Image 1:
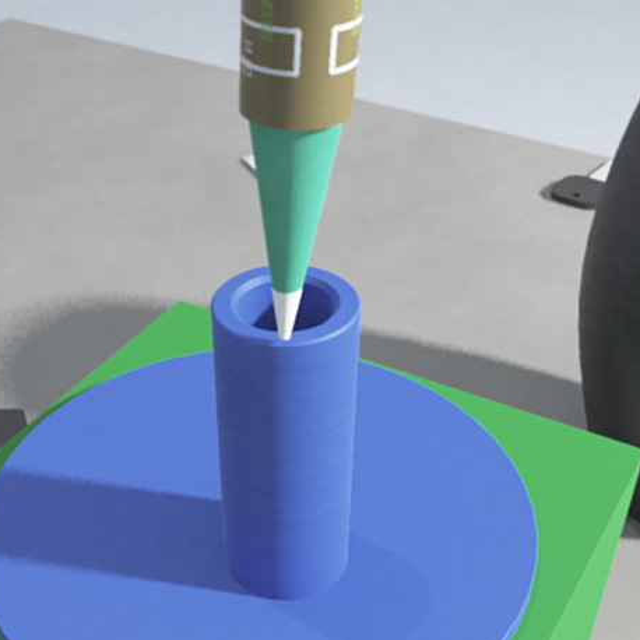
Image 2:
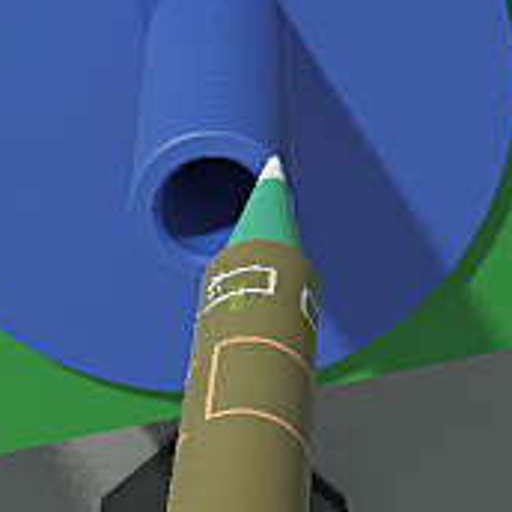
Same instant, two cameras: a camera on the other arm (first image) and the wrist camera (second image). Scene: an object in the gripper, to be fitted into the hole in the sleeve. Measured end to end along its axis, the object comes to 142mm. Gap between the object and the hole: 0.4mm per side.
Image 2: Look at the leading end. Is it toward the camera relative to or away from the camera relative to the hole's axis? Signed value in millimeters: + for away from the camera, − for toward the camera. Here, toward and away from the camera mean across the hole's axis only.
-7.9
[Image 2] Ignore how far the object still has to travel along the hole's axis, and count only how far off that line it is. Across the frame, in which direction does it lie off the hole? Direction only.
right
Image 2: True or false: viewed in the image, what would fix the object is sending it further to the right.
False
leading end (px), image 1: [284, 337]
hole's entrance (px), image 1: [285, 301]
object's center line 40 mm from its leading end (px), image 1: [298, 59]
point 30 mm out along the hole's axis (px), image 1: [284, 115]
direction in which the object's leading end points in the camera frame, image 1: [0.00, 0.80, 0.60]
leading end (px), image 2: [274, 161]
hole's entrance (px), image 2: [213, 211]
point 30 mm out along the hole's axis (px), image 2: [209, 329]
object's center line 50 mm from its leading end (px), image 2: [252, 368]
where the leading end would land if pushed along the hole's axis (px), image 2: [274, 157]
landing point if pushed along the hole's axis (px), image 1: [284, 343]
